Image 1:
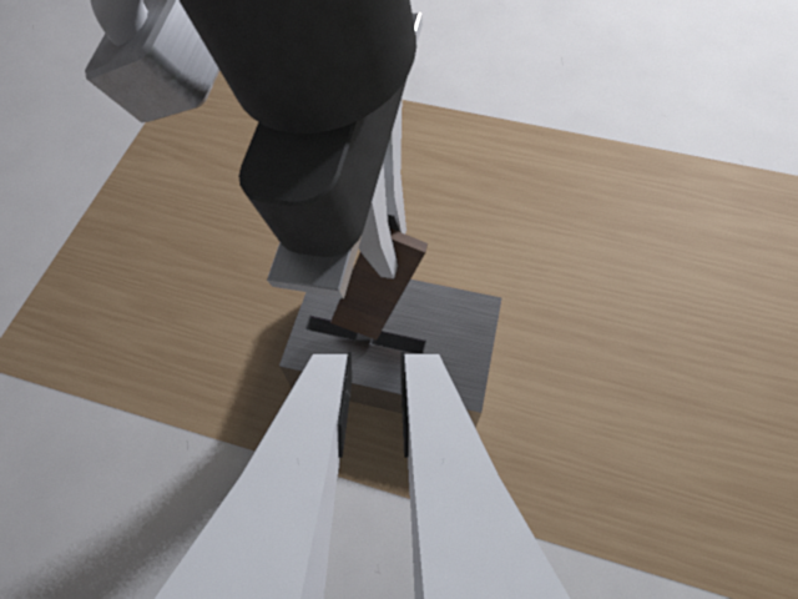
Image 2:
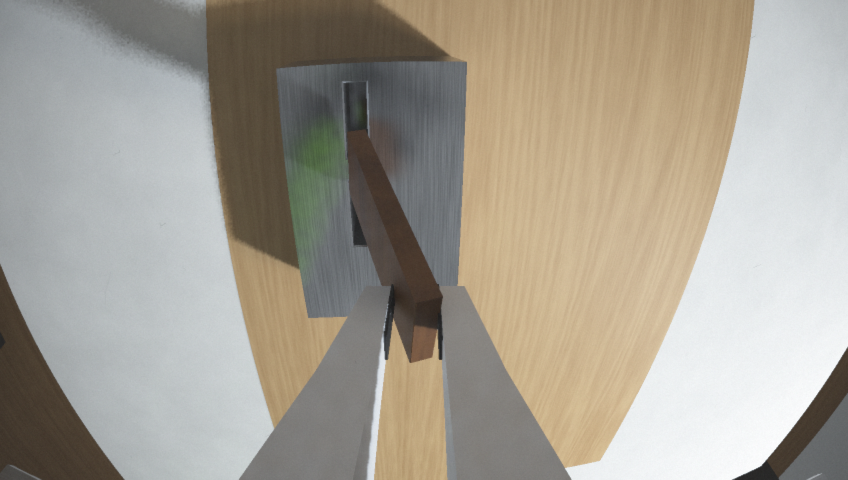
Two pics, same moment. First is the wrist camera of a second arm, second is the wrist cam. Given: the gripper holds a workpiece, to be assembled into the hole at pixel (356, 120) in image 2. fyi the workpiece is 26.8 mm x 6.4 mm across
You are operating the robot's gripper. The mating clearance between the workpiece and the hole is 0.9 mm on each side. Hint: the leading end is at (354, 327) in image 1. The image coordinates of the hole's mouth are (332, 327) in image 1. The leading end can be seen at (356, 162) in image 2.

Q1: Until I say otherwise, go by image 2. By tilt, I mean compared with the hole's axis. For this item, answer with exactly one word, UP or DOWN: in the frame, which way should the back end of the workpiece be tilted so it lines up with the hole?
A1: UP
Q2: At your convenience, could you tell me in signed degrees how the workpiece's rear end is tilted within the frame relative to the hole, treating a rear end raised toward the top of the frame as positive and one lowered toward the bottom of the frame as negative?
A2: -17°
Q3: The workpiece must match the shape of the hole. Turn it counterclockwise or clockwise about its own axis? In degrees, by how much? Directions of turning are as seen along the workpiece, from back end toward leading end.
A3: 0°
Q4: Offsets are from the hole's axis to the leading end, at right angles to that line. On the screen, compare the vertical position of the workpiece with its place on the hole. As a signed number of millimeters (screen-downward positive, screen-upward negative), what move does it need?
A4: -13.7 mm
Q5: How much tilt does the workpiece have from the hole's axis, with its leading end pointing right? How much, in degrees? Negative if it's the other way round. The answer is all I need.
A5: -13
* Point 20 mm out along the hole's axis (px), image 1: (328, 311)
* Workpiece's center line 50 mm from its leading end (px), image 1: (382, 270)
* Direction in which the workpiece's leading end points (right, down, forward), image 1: [-0.31, 0.58, 0.75]
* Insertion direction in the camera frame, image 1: [0.03, 0.48, 0.88]
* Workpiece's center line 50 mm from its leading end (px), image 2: (395, 261)
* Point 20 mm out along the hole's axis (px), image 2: (353, 133)
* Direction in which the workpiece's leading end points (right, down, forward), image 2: [-0.33, -0.68, 0.66]
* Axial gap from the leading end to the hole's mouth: 7.9 mm
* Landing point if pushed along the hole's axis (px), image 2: (357, 156)
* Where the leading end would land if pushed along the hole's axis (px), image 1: (355, 333)
